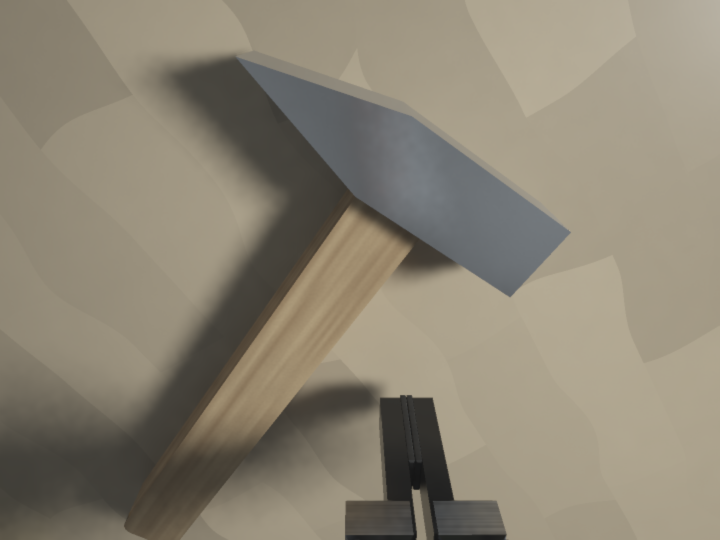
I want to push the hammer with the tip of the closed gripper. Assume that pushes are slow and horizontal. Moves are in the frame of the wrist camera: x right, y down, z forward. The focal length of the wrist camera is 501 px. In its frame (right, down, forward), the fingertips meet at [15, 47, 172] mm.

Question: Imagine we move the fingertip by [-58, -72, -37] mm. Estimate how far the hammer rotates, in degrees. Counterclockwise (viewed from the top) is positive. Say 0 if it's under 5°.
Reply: -62
